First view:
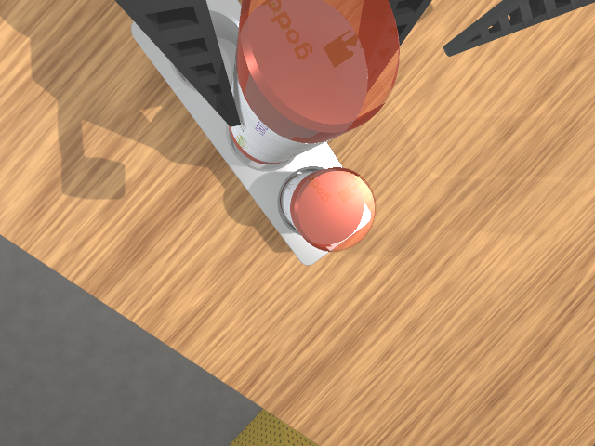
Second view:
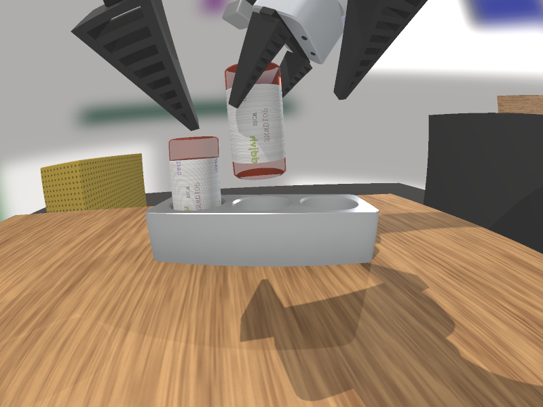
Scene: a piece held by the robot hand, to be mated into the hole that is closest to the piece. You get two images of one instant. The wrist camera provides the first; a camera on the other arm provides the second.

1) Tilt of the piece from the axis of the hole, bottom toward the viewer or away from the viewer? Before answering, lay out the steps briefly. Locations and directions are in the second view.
If it were straight, the piece would be seen about 84° from end-on
It's seen about 76° from end-on
Its upper end leans 84 - 76 = 8° toward the viewer, so its bottom points away from the viewer
=> away

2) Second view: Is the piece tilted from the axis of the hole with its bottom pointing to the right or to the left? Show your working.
Bottom at x=260, y=173
50 mm back along its center line: x=256, y=120
If it were straight, that would be at x=259, y=121
The difference has a component of 3.4 px to the left
At about 1.08 px/mm, that's 3.4 / 1.08 = 3.1 mm
Its upper end leans asin(3.1 / 50) = 4° that way, so its bottom points to the right
=> right
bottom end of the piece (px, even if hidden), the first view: x=267, y=126
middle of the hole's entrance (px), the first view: x=265, y=132
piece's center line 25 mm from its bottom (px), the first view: x=275, y=115
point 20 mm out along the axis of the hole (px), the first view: x=266, y=127
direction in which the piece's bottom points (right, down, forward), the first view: [-0.29, -0.12, 0.95]
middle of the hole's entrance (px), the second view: x=262, y=202
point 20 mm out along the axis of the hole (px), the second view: x=261, y=182
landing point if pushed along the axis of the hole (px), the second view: x=260, y=202
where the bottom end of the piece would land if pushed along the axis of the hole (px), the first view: x=266, y=134

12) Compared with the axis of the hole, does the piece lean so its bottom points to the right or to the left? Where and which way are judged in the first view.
left
